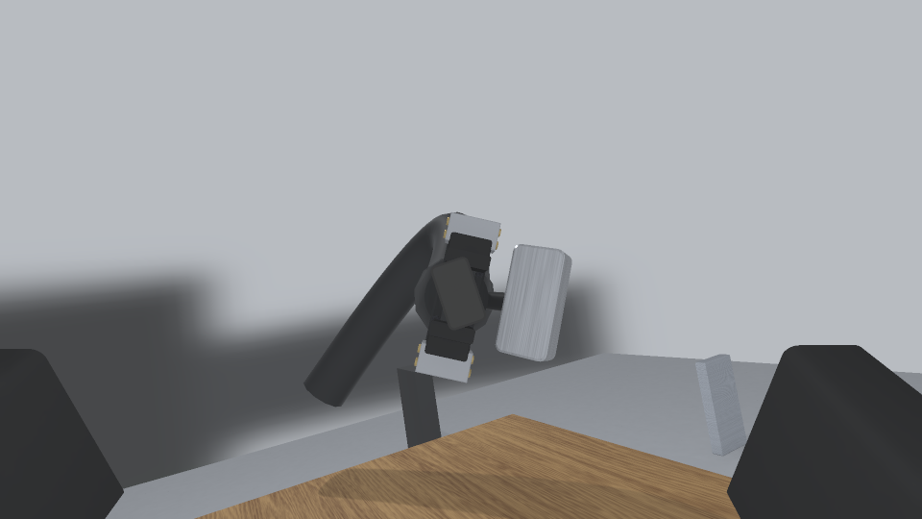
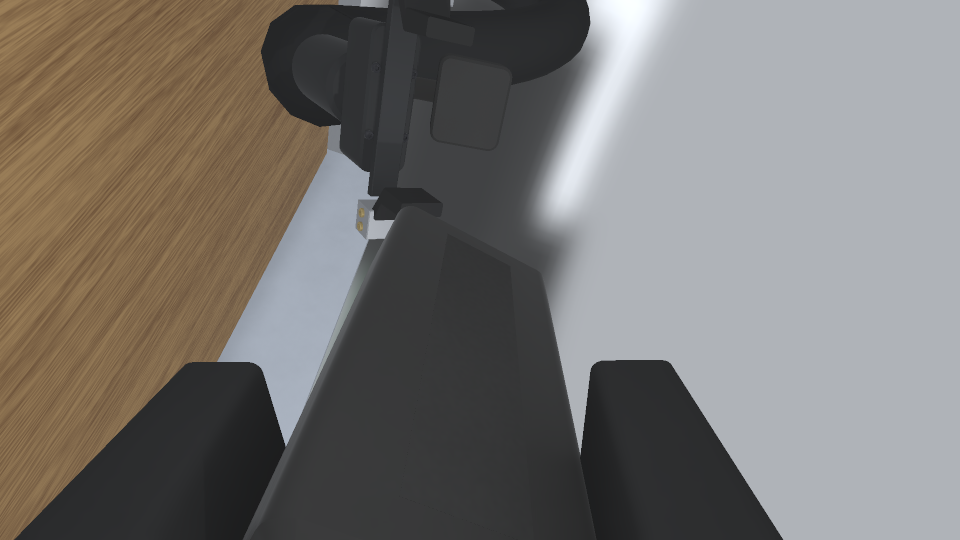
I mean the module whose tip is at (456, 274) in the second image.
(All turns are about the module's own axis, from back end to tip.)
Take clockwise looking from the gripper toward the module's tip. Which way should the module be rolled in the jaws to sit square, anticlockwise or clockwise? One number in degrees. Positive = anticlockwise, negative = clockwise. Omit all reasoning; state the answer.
31
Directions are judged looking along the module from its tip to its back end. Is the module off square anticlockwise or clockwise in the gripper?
Anticlockwise
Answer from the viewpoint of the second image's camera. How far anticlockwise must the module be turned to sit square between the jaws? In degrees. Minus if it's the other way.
31
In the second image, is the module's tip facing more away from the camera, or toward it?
Away
